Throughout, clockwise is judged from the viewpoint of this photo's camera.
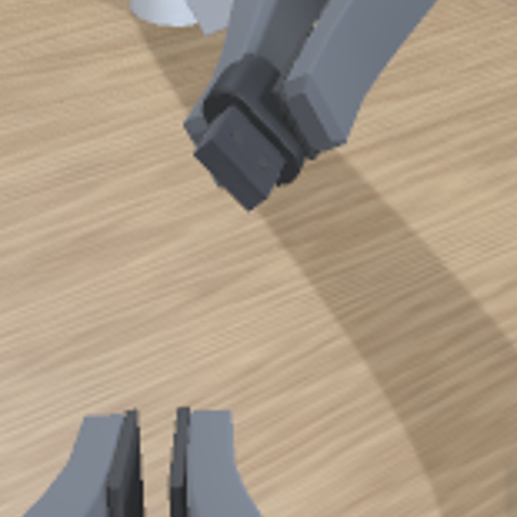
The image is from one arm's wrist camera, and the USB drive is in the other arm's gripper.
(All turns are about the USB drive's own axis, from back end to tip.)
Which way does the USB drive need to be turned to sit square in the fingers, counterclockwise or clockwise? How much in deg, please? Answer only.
Clockwise, 16 deg
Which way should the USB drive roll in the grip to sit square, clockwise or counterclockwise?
Clockwise
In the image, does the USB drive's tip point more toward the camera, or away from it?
Toward
